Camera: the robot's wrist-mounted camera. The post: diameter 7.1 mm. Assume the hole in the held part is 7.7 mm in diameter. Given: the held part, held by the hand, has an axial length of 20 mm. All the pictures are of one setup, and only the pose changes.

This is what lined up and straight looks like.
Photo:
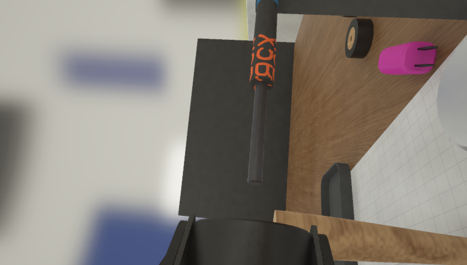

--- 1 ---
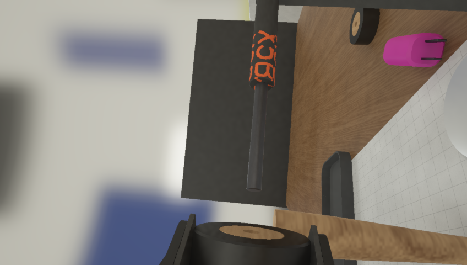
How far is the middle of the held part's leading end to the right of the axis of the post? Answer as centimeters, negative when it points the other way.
0.0

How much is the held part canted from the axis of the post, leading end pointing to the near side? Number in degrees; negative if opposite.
+12.5

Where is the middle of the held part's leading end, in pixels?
[251, 231]

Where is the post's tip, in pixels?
[253, 190]

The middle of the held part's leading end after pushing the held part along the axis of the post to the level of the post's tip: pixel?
[254, 190]

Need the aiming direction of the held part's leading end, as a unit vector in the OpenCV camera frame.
[0.09, -0.98, 0.18]
